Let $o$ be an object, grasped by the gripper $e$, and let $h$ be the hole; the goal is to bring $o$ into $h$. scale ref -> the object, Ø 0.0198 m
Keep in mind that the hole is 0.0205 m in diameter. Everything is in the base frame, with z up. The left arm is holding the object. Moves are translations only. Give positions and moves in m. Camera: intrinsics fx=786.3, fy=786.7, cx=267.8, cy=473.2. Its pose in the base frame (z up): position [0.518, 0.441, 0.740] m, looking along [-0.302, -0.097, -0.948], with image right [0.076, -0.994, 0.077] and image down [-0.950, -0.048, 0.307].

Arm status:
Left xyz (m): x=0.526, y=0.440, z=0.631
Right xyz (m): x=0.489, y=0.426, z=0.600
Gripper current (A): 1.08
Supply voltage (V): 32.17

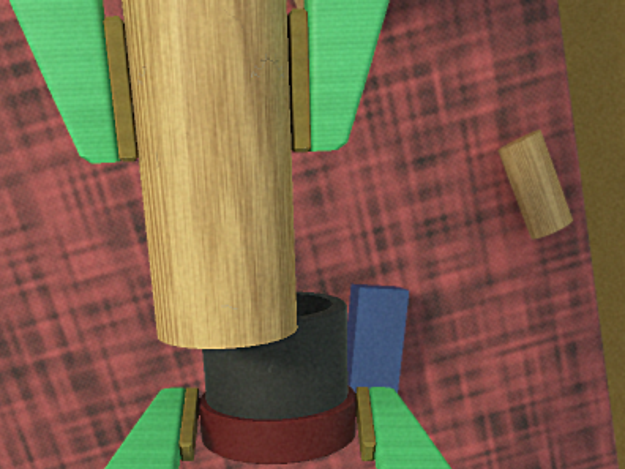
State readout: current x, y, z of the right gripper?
x=0.489, y=0.426, z=0.600
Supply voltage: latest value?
32.17 V
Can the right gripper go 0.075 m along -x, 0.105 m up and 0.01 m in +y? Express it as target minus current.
x=-0.075, y=0.010, z=0.105
